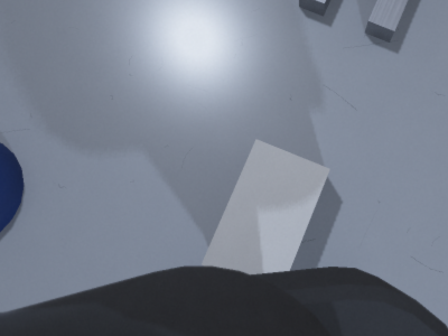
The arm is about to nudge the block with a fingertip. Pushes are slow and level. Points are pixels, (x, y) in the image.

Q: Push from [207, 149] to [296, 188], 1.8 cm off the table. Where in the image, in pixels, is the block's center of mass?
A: [269, 216]

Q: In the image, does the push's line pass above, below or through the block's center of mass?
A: Above it

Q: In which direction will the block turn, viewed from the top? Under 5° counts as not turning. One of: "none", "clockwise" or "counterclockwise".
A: clockwise
